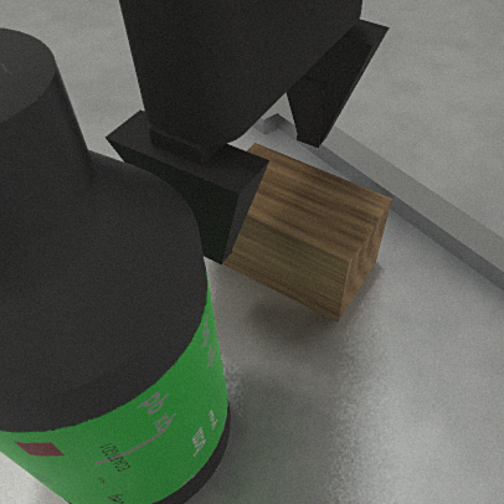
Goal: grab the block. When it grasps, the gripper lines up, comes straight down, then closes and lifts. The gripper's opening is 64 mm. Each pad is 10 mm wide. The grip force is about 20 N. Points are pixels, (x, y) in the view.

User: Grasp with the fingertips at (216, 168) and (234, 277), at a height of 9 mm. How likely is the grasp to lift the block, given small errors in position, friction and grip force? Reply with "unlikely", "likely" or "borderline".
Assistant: unlikely
